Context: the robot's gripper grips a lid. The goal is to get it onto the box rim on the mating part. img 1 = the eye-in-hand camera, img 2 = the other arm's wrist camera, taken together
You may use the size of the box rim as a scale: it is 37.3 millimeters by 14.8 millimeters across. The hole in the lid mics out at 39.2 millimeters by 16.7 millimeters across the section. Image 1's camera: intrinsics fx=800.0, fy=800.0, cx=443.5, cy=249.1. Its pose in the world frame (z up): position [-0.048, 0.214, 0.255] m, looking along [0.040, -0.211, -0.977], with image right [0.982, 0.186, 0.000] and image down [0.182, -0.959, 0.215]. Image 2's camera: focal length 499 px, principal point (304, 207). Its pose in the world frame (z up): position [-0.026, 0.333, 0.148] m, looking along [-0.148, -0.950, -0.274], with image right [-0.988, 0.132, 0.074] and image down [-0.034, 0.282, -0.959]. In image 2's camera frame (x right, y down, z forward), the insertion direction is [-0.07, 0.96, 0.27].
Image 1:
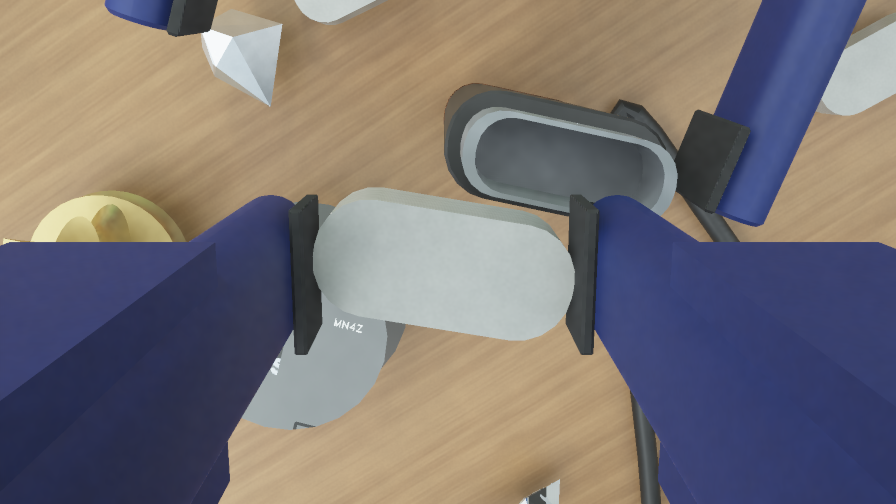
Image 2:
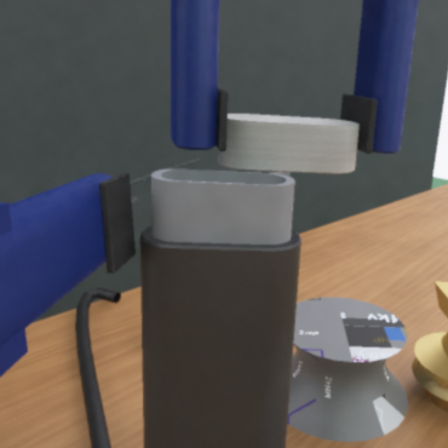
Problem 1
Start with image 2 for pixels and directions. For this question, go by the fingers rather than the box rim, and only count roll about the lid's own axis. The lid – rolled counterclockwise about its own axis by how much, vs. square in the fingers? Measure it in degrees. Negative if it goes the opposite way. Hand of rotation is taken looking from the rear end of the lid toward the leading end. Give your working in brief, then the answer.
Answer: Across its leading end, its midline runs from (218, 162) to (352, 168)
Square in the fingers, that would run from (219, 164) to (349, 166)
So it's rolled about 10° clockwise
Final answer: -10
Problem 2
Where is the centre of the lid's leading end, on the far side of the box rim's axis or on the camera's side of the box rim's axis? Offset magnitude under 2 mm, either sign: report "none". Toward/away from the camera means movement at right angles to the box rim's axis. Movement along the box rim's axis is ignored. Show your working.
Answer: Leading end at (287, 165), box rim at (224, 176)
Gap along the axis ≈ 0.2 mm
Pushed straight on, it lands at (287, 166)
Its miss has a component of 14.2 px away from the camera
Scale that way ≈ 0.74 px/mm
Offset = 14.2 / 0.74 = 19.2 mm
Final answer: Far side
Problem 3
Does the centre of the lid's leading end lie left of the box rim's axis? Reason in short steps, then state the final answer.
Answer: Leading end at (287, 165), box rim at (224, 176)
Gap along the axis ≈ 0.2 mm
Pushed straight on, it lands at (287, 166)
Its miss has a component of 61.6 px right
Scale that way ≈ 3.53 px/mm
Offset = 61.6 / 3.53 = 17.5 mm
Final answer: No
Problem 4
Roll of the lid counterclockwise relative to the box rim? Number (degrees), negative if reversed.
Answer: 3
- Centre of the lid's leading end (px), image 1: (444, 252)
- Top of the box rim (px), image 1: (569, 169)
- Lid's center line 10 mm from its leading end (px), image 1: (444, 265)
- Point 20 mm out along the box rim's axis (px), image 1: (590, 184)
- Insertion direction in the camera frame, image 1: [0.00, -0.22, 0.98]
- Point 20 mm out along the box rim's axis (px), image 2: (226, 100)
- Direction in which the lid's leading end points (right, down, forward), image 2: [-0.07, 0.96, 0.27]
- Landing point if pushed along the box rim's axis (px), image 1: (444, 251)
